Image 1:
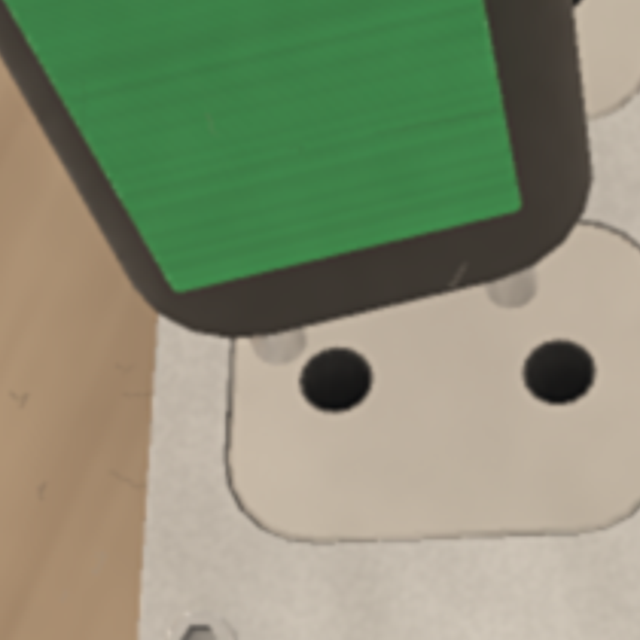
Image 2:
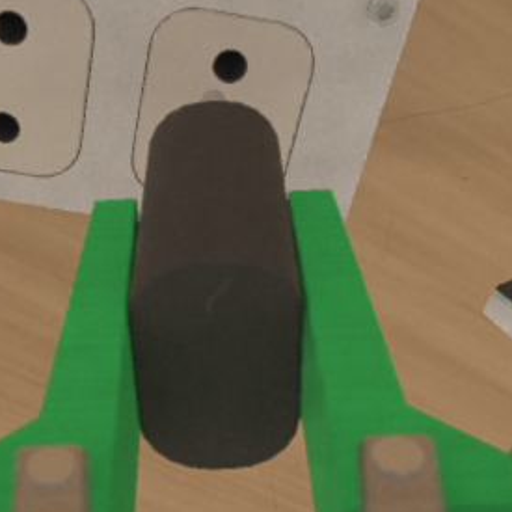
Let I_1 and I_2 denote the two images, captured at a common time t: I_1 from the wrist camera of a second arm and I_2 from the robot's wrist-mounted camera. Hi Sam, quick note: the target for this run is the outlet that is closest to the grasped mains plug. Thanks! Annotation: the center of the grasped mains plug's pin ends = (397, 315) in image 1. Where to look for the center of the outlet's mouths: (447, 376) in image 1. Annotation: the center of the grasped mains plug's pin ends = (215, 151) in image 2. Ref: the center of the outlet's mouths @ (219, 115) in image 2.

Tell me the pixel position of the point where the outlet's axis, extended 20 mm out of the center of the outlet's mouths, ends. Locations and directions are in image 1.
(409, 249)
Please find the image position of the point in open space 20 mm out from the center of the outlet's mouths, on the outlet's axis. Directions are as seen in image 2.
(221, 163)
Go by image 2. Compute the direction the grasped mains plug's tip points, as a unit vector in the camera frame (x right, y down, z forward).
[0.05, -0.61, 0.79]
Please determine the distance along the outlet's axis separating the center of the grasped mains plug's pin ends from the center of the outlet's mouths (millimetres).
9.6
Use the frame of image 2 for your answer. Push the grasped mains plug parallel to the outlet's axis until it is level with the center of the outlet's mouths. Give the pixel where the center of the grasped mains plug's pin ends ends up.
(214, 128)
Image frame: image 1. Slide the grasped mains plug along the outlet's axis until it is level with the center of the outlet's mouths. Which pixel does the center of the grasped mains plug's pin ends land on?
(416, 372)
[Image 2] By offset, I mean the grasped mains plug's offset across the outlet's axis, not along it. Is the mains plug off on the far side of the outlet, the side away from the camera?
Yes
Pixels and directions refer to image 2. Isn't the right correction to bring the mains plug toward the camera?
Yes
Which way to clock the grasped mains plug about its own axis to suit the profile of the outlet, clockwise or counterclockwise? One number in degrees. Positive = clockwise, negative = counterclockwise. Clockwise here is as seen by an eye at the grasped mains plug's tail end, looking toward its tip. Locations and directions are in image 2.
13.3
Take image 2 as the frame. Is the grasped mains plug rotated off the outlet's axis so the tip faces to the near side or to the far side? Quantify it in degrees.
0.2° to the far side
